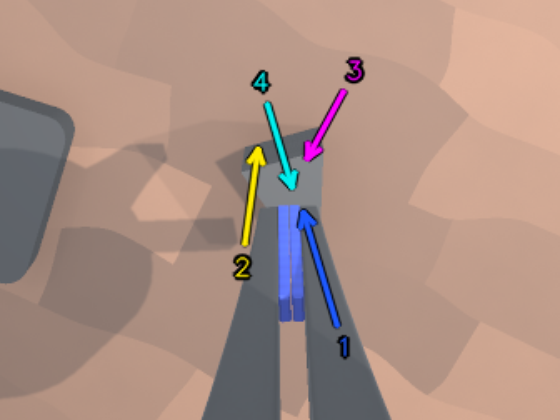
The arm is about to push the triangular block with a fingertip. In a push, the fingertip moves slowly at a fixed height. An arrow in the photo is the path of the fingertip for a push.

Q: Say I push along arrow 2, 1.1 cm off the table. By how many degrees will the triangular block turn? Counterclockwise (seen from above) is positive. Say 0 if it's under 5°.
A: -27
